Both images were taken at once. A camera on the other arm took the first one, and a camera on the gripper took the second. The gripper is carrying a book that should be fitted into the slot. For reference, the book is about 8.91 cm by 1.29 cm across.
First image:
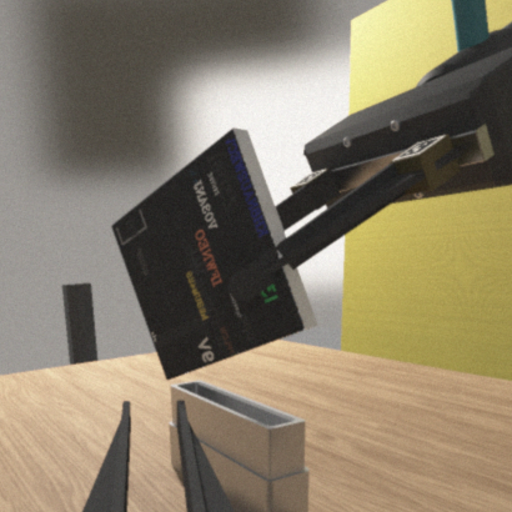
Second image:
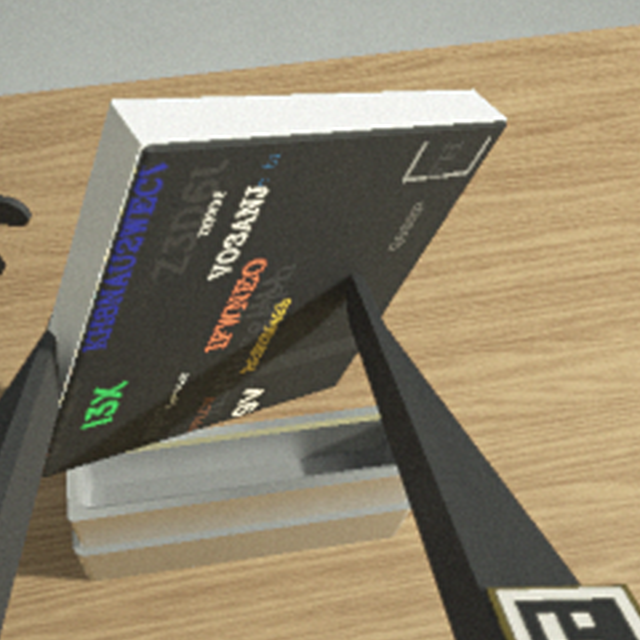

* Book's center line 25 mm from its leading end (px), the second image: x=226, y=344
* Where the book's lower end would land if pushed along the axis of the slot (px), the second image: x=196, y=450
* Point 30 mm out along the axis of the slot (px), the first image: x=227, y=344
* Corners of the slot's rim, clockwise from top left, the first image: x=177, y=385, x=197, y=381, x=295, y=419, x=270, y=425
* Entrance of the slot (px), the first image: x=228, y=400
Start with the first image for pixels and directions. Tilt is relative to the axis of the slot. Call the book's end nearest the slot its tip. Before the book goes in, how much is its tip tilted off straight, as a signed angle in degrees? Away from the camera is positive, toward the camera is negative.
-12°
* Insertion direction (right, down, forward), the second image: [0.00, 0.60, 0.80]
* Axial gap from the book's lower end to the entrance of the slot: 26.2 mm
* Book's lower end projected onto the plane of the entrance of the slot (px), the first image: x=234, y=407
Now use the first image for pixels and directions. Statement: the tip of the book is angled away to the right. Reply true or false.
true
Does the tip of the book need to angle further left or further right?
Further left
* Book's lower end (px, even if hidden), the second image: x=194, y=408
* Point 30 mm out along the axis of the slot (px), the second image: x=247, y=411
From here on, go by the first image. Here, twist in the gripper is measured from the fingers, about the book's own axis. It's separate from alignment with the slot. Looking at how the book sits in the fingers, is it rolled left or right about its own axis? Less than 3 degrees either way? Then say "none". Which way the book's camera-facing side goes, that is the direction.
Right
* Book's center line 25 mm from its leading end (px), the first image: x=216, y=308
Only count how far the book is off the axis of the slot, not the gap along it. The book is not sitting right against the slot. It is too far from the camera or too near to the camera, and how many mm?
Too near to the camera, by 13.0 mm.
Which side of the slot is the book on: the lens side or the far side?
the lens side
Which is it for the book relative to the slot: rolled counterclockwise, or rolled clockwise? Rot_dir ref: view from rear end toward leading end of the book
Counterclockwise
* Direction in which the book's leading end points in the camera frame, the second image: [-0.31, 0.72, 0.62]
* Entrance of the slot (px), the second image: x=244, y=459
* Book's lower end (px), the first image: x=233, y=356
